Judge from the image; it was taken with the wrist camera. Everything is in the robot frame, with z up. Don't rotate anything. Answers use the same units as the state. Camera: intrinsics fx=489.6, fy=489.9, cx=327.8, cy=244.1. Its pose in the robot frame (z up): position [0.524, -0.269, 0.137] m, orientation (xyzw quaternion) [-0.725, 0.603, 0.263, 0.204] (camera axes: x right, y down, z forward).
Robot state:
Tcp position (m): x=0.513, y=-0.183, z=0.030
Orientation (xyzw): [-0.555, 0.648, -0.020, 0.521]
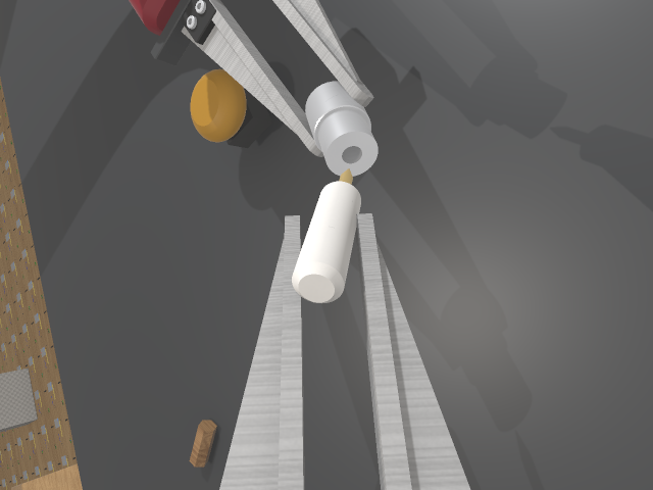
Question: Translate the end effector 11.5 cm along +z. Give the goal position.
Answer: x=0.513, y=-0.183, z=0.145

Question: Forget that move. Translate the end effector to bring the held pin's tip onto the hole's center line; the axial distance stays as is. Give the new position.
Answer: x=0.516, y=-0.185, z=0.030
